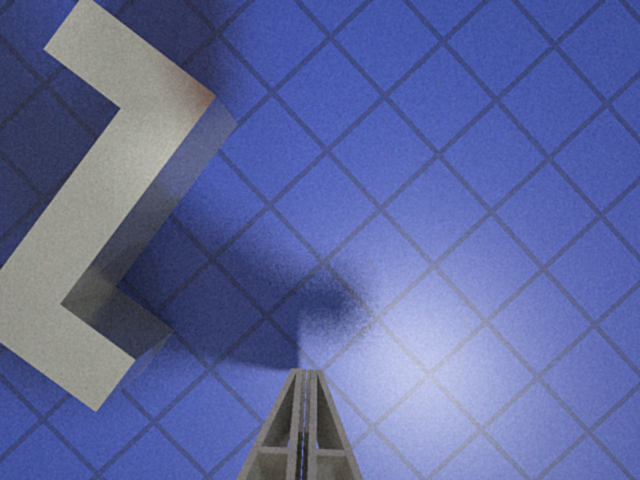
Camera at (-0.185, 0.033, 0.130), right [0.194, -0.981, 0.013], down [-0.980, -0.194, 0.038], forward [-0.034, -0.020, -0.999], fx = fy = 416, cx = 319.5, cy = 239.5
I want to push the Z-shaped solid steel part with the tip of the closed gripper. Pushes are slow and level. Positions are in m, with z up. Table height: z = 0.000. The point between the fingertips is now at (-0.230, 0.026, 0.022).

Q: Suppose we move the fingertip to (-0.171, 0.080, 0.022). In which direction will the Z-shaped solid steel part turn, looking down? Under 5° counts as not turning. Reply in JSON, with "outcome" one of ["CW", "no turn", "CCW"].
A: {"outcome": "CCW"}

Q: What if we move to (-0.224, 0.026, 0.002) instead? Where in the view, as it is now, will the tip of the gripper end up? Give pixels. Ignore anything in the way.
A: (310, 350)

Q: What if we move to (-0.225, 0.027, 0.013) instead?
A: (307, 365)

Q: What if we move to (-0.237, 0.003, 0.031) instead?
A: (391, 457)
